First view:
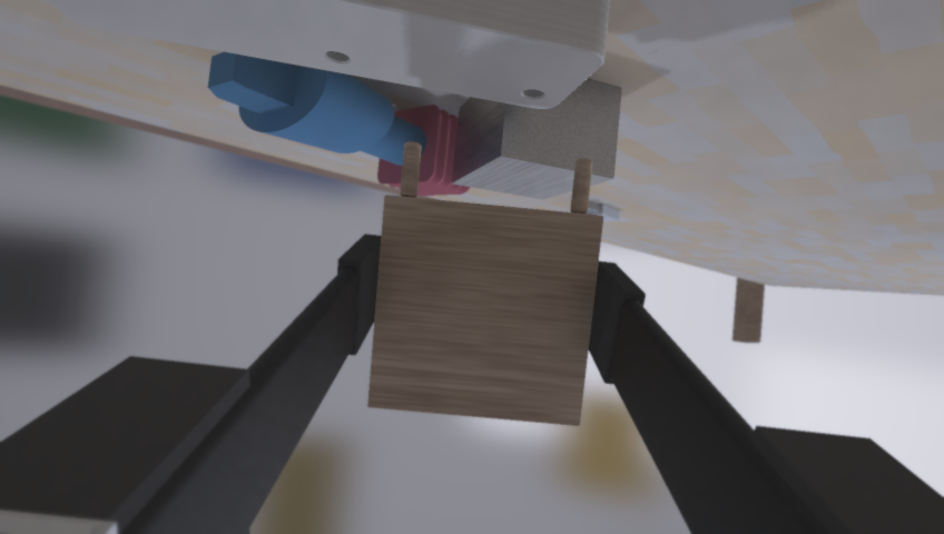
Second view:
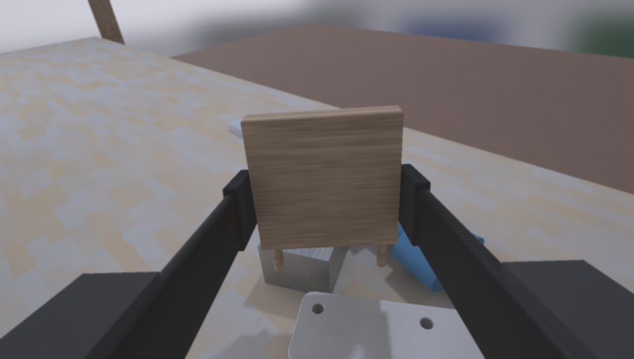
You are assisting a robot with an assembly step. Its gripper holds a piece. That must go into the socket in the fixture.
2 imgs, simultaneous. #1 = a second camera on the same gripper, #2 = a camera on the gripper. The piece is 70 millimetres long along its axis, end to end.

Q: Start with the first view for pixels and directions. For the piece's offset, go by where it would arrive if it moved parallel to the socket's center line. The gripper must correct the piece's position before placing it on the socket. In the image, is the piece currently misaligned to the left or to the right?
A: To the right
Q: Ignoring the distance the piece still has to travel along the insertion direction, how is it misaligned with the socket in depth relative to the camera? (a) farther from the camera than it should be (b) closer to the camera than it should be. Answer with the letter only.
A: a
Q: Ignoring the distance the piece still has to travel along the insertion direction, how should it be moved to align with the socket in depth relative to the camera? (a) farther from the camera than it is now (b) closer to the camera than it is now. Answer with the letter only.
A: b
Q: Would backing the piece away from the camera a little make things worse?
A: Yes
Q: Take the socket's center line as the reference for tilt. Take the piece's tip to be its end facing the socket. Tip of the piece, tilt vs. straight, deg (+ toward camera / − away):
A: 7°
